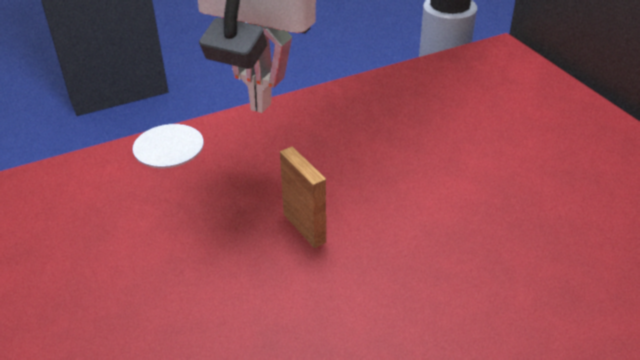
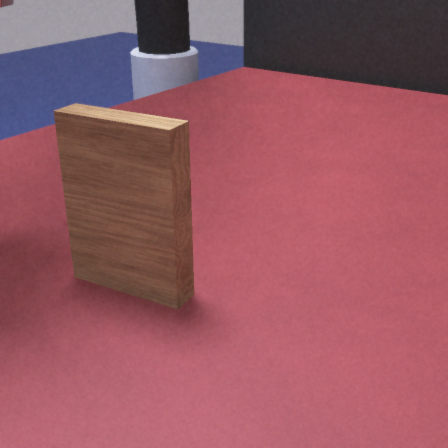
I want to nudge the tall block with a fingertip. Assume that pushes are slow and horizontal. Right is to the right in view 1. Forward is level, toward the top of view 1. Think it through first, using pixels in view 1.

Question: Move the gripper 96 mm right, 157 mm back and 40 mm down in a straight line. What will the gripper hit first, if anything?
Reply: Path of the gripper's tip: (261, 107) to (347, 224)
Height above the table: 94 mm to 54 mm
After 75 mm, a finger hits the tall block at (292, 156).
Answer: The tall block
